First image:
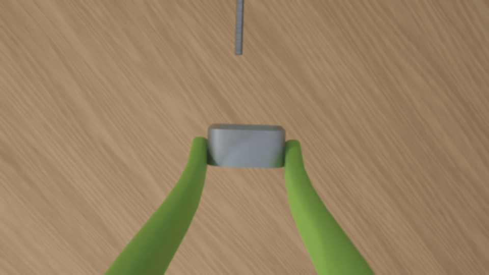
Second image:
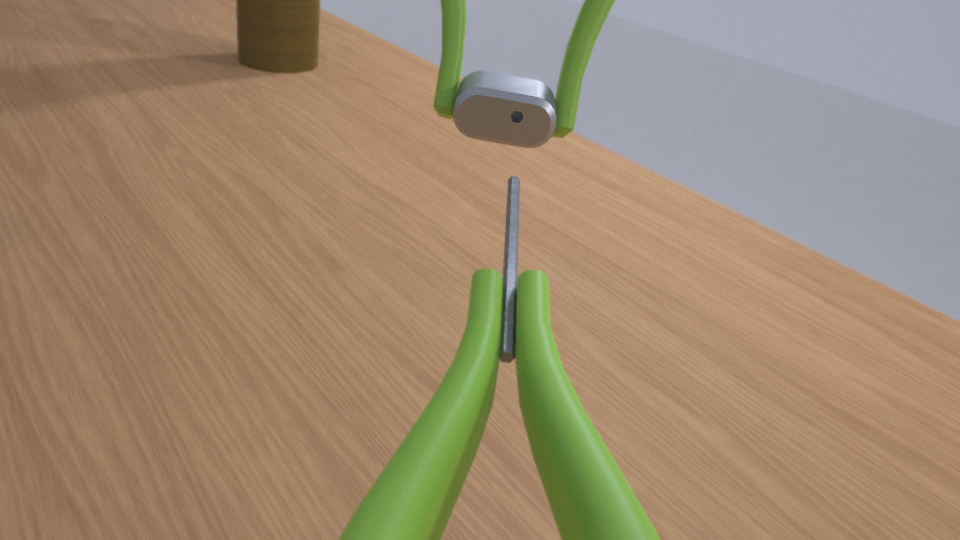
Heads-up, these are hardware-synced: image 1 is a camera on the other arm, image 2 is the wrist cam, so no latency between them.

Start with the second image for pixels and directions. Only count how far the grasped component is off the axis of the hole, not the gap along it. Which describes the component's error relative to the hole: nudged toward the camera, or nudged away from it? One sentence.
It's nudged away from the camera.
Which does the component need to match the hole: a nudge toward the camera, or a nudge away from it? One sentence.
It needs a nudge toward the camera.
